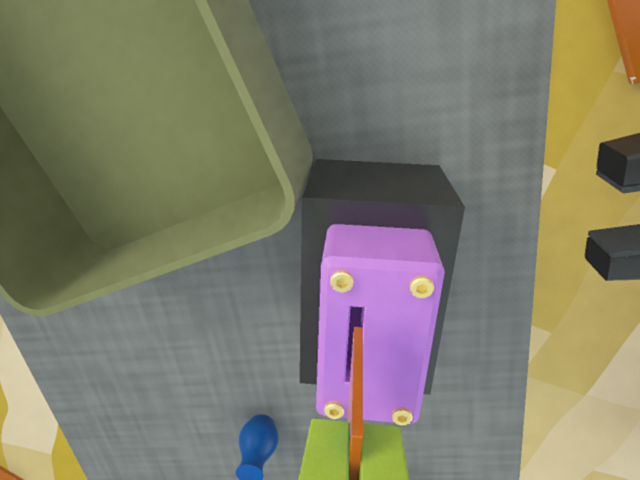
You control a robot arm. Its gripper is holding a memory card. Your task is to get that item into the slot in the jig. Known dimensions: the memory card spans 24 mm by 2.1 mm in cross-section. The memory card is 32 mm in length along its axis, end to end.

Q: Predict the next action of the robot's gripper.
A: It's lined up and straight, so guide it straight in.
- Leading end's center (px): [355, 365]
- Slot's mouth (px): [354, 347]
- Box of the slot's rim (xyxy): [344, 307, 364, 383]
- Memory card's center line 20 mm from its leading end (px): [354, 429]
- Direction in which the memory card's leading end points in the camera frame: [0.09, -0.42, 0.90]
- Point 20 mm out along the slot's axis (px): [352, 404]
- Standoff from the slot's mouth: 7.1 mm
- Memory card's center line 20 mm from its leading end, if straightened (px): [354, 429]
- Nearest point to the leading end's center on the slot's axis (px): [353, 365]
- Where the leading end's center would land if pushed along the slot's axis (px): [355, 347]
